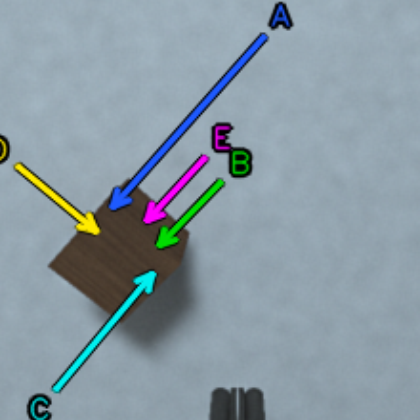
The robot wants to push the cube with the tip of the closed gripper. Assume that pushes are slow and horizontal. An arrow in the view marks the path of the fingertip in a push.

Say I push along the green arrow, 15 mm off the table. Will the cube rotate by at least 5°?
Yes.
